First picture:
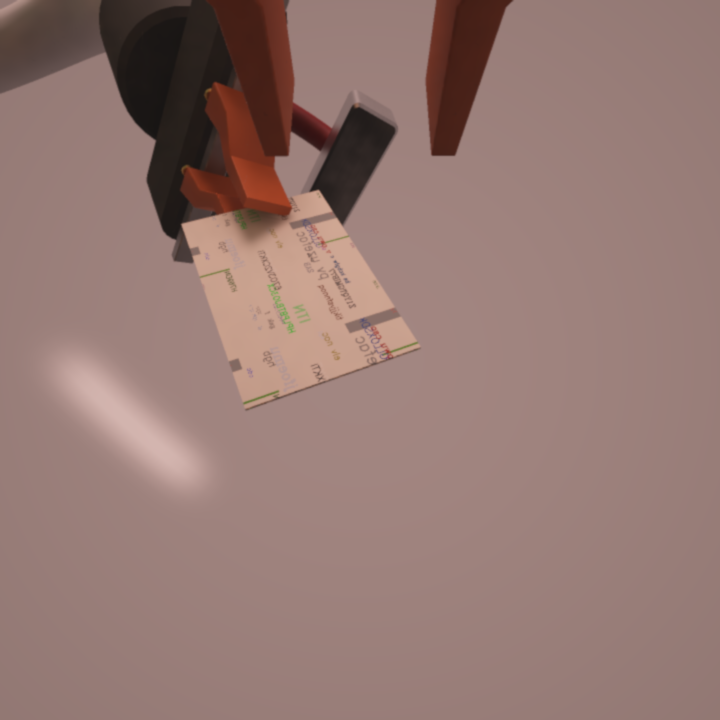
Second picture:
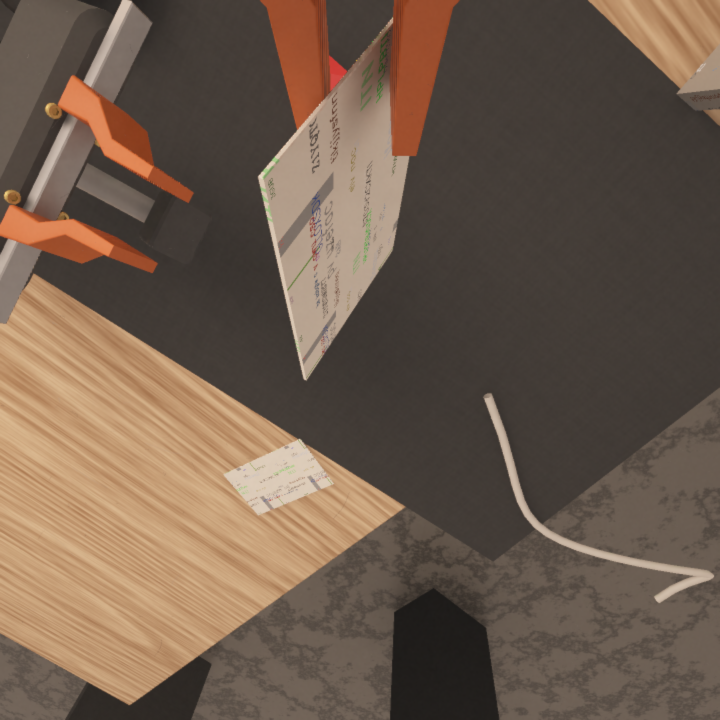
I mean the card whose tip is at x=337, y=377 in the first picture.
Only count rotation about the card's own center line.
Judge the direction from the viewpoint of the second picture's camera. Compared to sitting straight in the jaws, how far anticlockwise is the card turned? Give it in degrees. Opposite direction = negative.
-30.3
